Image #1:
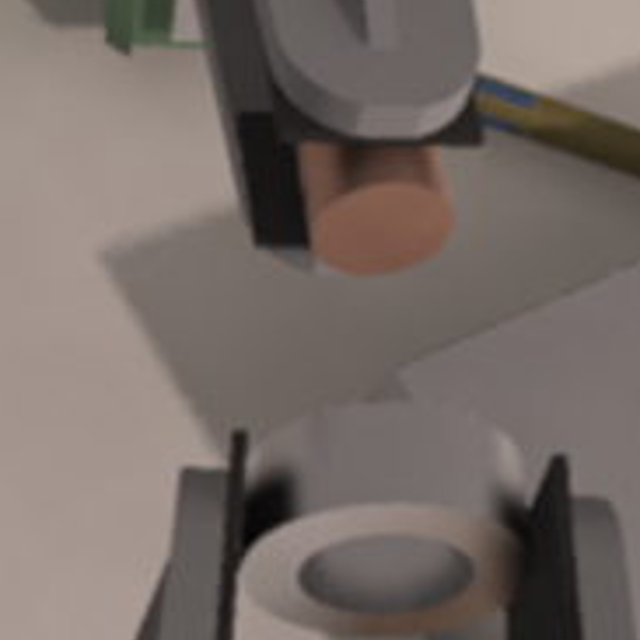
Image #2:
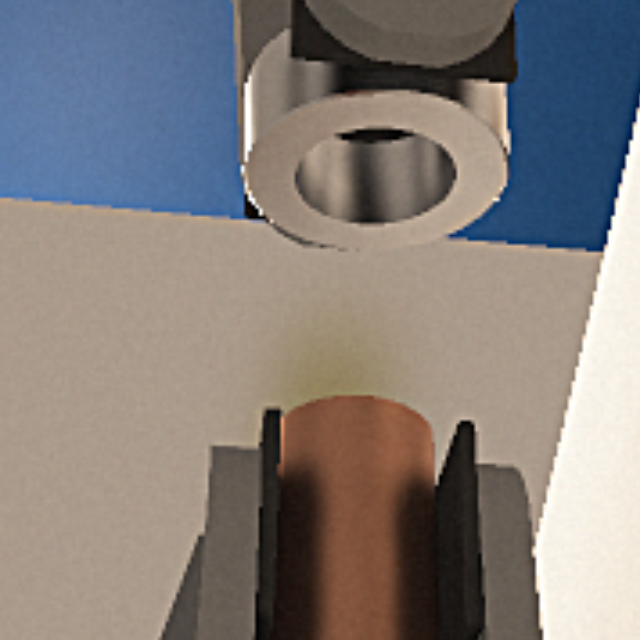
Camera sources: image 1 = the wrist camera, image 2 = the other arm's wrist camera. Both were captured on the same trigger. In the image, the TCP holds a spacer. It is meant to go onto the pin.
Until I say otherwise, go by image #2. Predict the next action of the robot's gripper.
Swing the spacer's tail end 7° further from the camera, pivoting on its leading end. Move the spacer 0.22 cm to the left and 0.41 cm further from the camera. Then guide it straight on.
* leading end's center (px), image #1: (381, 479)
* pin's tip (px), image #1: (382, 231)
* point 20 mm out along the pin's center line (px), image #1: (412, 386)
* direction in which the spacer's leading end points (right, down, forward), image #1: [0.00, -0.87, 0.50]
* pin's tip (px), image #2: (352, 440)
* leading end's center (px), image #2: (375, 178)
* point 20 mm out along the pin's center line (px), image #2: (354, 277)
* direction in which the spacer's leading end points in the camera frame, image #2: [-0.03, 0.92, -0.38]
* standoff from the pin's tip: 2.98 cm
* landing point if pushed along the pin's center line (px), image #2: (375, 416)
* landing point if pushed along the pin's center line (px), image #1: (339, 240)
